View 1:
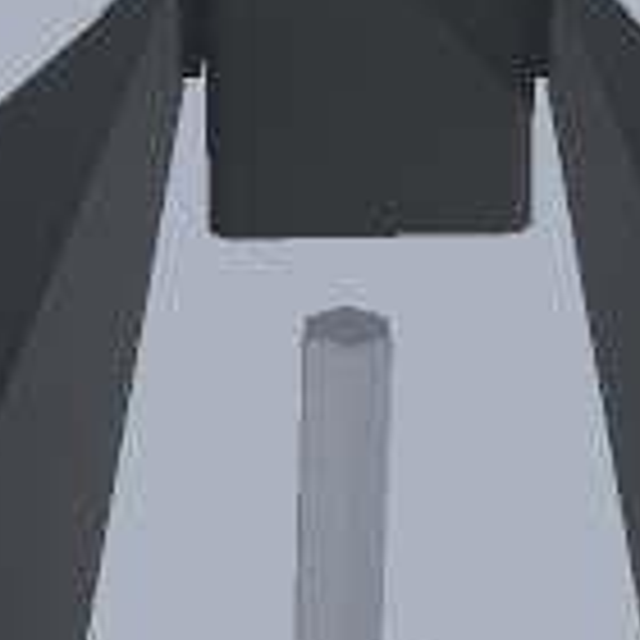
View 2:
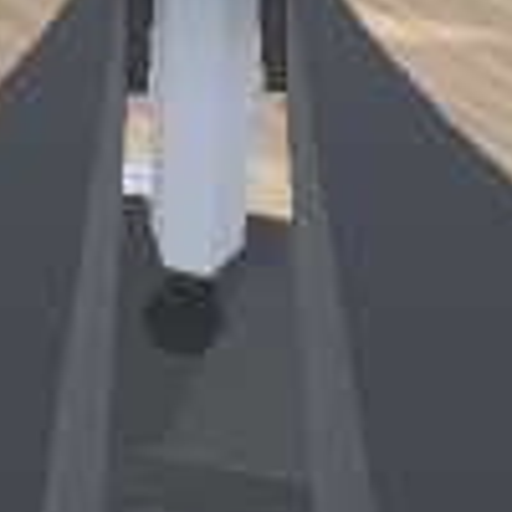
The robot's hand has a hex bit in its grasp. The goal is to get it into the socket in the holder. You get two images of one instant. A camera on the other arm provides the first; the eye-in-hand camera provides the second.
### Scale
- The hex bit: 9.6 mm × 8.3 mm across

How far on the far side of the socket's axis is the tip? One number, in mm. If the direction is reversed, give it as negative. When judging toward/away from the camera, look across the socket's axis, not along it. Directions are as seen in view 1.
-1
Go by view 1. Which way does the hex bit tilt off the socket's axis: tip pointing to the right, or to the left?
Right
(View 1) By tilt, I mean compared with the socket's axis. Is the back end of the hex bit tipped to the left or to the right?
left
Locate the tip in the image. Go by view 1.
(347, 326)
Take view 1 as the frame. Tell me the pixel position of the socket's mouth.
(355, 154)
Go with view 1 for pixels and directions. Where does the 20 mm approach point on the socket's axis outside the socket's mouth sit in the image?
(356, 347)
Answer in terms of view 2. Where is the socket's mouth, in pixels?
(185, 316)
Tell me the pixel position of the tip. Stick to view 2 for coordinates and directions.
(197, 237)
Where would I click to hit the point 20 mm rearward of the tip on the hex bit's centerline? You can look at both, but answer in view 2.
(200, 133)
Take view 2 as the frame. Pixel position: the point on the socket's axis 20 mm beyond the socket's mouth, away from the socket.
(183, 230)
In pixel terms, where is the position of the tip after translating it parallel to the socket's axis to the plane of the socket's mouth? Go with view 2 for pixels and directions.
(198, 310)
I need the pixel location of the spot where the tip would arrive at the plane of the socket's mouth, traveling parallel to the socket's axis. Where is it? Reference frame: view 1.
(346, 160)
